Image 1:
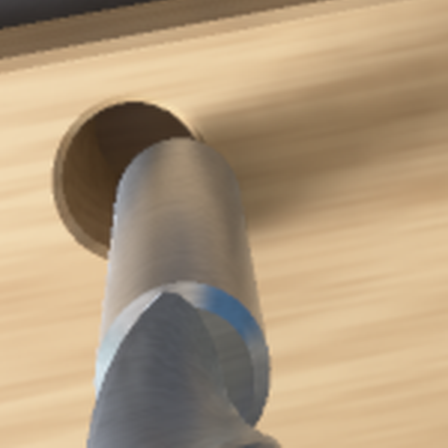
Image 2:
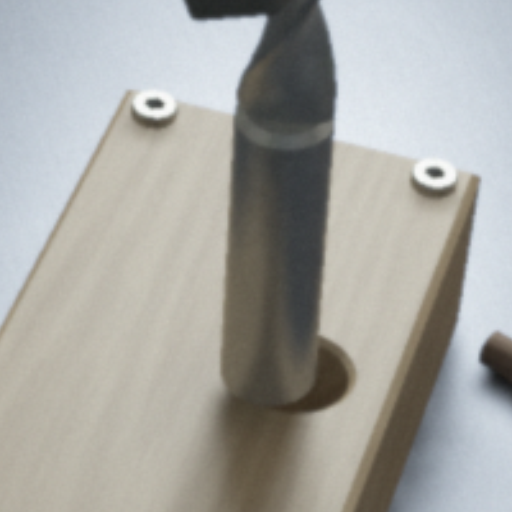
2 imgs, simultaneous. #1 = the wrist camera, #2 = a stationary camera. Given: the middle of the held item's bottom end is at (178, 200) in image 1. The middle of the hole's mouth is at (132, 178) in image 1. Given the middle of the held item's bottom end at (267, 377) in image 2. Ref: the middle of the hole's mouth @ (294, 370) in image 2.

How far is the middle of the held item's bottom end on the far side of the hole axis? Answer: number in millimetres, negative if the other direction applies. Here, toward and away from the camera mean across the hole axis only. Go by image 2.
-4
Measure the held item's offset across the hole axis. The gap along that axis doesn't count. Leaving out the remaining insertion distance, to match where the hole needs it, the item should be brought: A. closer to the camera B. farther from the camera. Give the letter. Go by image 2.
B
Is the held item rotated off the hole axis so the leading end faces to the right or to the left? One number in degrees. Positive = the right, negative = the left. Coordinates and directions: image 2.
2
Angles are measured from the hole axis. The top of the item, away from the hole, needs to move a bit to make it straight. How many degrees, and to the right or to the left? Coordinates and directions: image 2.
2° to the right
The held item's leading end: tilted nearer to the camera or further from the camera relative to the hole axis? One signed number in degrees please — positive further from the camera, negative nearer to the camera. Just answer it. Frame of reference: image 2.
5
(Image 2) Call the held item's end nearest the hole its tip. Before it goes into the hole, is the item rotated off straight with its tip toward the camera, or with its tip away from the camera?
It's rotated with its tip away from the camera.
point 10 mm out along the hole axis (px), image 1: (119, 205)
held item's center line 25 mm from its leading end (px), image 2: (277, 230)
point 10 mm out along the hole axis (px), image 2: (301, 309)
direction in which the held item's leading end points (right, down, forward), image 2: [-0.03, 0.78, 0.62]
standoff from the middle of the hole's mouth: 2 mm
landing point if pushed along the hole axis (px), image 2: (266, 387)
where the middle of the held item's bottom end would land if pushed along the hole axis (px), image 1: (179, 195)
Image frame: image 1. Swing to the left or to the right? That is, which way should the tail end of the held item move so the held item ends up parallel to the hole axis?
left
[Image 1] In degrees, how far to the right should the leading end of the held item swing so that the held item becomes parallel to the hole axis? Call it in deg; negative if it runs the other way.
5
